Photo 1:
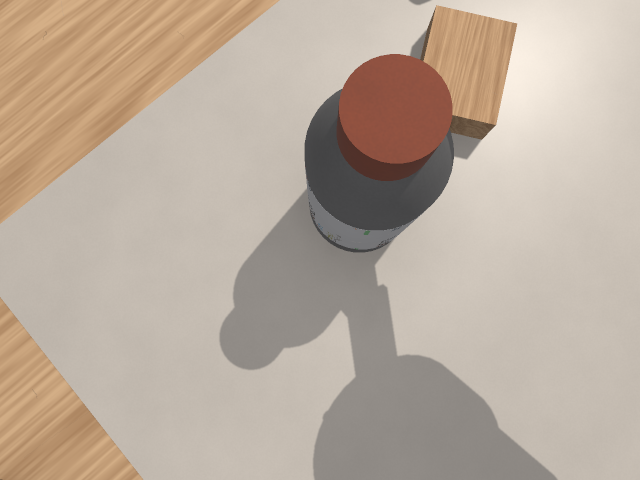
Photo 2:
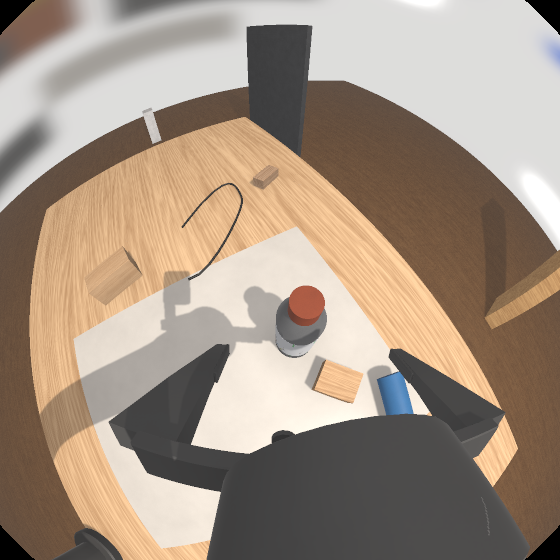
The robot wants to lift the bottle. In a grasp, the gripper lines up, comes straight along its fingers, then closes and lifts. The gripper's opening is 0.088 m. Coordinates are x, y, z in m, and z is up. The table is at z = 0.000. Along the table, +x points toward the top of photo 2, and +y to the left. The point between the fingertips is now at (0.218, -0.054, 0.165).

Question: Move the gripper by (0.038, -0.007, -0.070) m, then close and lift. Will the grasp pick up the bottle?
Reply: No

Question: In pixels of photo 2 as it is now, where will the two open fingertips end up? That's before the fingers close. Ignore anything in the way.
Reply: (255, 322) and (355, 326)

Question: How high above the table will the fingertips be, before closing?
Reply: 0.095 m

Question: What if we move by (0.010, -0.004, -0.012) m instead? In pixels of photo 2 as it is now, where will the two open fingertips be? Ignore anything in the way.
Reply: (241, 336) and (384, 340)

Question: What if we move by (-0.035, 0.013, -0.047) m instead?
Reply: (222, 408) and (347, 413)

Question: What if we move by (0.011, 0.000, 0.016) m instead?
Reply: (225, 319) and (399, 325)

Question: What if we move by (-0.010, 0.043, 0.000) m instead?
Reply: (154, 360) and (315, 376)

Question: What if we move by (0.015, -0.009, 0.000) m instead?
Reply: (248, 322) and (399, 326)

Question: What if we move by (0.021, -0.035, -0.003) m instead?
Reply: (295, 315) and (427, 317)

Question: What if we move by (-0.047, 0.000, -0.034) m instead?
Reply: (236, 428) and (371, 428)

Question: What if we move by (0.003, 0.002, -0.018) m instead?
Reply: (232, 350) and (373, 354)
